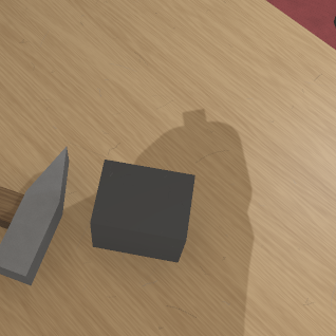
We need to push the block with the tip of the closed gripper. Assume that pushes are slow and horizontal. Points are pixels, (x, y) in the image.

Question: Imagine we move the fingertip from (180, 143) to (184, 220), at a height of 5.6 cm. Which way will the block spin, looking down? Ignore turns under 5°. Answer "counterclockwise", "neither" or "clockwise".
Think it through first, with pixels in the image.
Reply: In the image, it goes mostly down.
The center of mass is at (142, 212). Projected to the push's height, it's at (143, 201).
The push's line passes right of the center of mass.
Pushing down, right of the center of mass, turns it clockwise.
Answer: clockwise
